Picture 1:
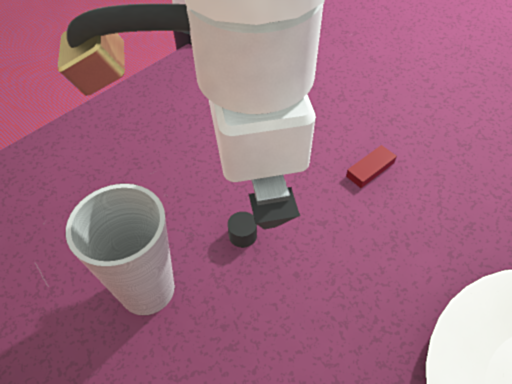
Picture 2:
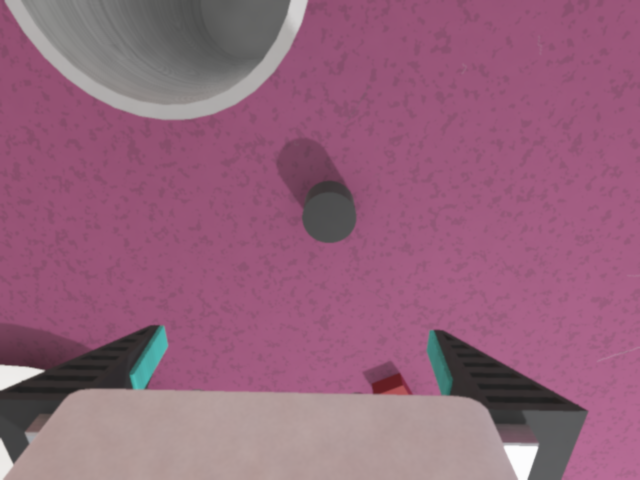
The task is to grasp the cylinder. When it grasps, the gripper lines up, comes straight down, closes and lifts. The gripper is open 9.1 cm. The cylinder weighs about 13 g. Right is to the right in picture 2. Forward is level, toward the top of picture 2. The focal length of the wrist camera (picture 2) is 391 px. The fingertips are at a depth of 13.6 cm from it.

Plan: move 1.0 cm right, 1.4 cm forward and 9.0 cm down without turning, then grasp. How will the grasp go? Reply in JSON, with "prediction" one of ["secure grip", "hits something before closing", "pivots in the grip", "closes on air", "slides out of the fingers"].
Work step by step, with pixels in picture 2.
Open fingertips: [243, 209] and [411, 212]
Their height above the table: 1.4 cm
Way in: clear.
The fingers overlap it by 0.8 cm from their tips.
Width at the pads: 2.7 cm
Once gripped, the pads press on it head-on.
Weight: about 13 g
Center of mass: [329, 211], 0.1 cm horizontally from the middle of where it's gripped
The pads can hold that.
Answer: {"prediction": "secure grip"}
